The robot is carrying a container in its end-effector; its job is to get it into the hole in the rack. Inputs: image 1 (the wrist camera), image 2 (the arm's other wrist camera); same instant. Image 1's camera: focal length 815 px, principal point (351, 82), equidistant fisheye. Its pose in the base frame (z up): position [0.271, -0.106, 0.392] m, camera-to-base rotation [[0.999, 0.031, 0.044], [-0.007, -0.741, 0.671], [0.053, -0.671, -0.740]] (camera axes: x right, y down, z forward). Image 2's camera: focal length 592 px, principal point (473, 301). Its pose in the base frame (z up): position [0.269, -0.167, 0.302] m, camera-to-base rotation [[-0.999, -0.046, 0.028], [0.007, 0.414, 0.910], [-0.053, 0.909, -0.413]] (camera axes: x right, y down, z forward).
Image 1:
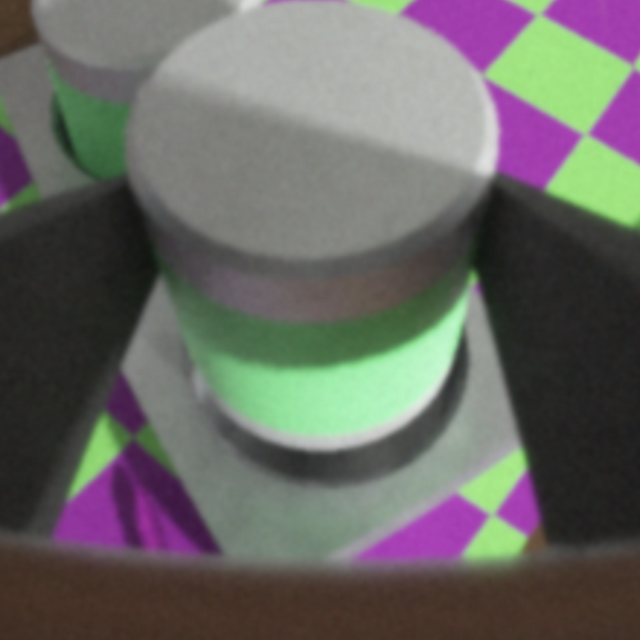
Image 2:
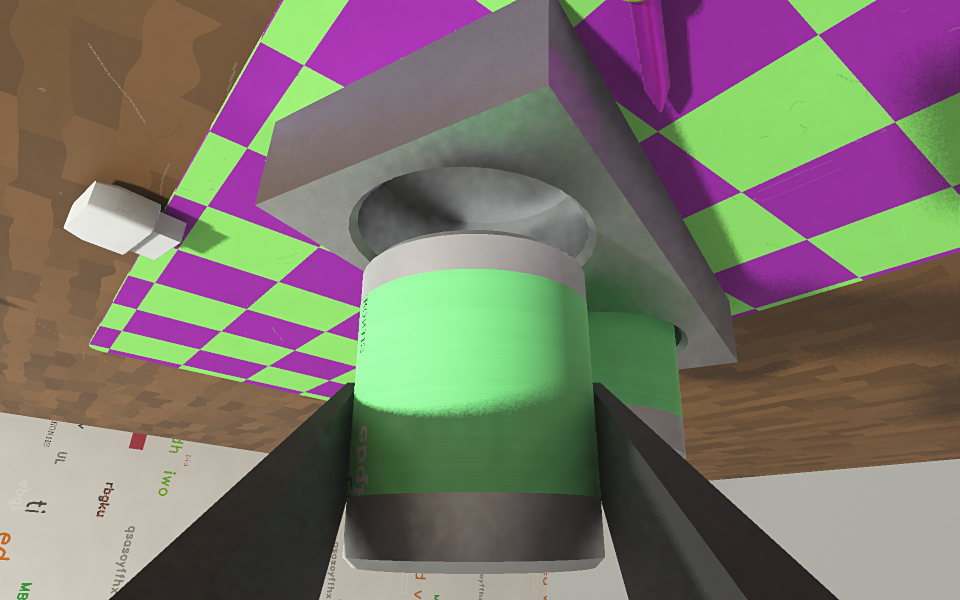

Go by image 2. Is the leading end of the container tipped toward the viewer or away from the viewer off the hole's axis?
toward
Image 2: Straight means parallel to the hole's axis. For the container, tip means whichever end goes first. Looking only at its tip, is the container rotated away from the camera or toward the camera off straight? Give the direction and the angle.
Toward the camera, 3°
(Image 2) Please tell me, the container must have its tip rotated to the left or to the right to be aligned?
To the right.
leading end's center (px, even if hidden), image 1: (322, 329)
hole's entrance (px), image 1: (325, 349)
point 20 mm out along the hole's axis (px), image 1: (328, 309)
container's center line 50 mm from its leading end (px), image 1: (313, 182)
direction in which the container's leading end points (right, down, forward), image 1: [0.00, 0.71, 0.70]
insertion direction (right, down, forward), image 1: [-0.05, 0.67, 0.74]
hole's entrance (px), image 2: (472, 242)
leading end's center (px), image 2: (473, 277)
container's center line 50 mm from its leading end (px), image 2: (473, 483)
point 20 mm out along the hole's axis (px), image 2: (467, 313)
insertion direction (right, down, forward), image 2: [0.05, -0.91, 0.41]
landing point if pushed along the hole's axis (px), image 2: (475, 243)
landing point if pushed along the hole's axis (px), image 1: (321, 348)
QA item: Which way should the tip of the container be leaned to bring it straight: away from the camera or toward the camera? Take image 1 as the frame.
The tip should be leaned 3° away from the camera.
